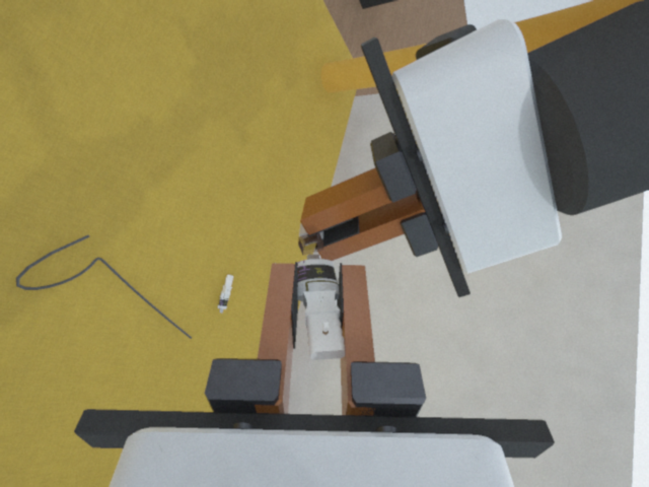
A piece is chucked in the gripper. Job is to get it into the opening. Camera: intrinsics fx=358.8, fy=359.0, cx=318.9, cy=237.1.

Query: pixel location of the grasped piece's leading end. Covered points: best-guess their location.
(313, 256)
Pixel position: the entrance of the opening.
(310, 247)
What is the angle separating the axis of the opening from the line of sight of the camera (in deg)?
31.7 deg
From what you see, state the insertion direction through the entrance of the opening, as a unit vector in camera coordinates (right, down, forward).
[0.01, -0.50, 0.87]
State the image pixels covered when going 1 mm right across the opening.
2.4
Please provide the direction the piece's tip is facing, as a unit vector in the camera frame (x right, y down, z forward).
[-0.10, -0.52, 0.85]
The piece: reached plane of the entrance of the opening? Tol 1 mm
no
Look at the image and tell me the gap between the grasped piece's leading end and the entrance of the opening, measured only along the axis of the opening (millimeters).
7.7 mm
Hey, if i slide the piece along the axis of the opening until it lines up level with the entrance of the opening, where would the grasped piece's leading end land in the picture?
(313, 246)
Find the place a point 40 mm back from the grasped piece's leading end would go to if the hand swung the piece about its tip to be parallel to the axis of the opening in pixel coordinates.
(309, 328)
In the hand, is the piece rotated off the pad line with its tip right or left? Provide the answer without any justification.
left
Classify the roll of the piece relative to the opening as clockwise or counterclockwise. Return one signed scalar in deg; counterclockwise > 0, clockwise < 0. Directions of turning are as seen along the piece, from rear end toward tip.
-20.2
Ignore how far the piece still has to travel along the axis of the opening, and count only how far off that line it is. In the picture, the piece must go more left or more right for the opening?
More left
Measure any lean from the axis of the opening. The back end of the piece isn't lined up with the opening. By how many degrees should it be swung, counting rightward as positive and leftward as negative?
-6.6°
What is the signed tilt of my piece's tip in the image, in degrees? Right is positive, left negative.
-6.6°
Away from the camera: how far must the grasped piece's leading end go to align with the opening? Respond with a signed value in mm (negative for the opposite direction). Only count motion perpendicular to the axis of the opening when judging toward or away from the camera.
0.6
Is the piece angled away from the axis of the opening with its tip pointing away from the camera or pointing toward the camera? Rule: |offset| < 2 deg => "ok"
ok
